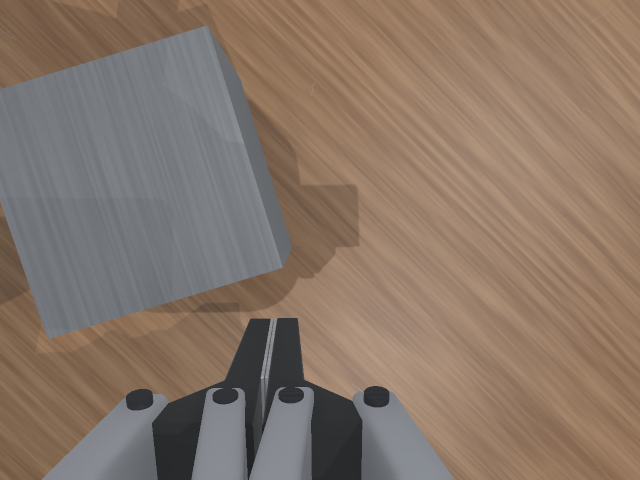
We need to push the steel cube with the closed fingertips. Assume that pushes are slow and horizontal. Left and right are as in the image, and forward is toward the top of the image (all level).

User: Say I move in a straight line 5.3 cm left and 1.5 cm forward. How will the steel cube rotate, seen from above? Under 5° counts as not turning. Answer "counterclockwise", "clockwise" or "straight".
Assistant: clockwise

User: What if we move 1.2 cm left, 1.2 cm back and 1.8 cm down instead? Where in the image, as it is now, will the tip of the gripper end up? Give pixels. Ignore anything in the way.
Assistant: (236, 373)

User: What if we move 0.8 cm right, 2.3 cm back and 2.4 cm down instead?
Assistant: (309, 401)

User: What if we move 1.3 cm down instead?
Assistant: (278, 334)

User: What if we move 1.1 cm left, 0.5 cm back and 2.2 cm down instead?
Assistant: (241, 343)

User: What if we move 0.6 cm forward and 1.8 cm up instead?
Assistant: (269, 341)

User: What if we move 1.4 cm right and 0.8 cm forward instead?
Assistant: (331, 313)

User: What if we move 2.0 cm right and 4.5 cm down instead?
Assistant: (345, 311)
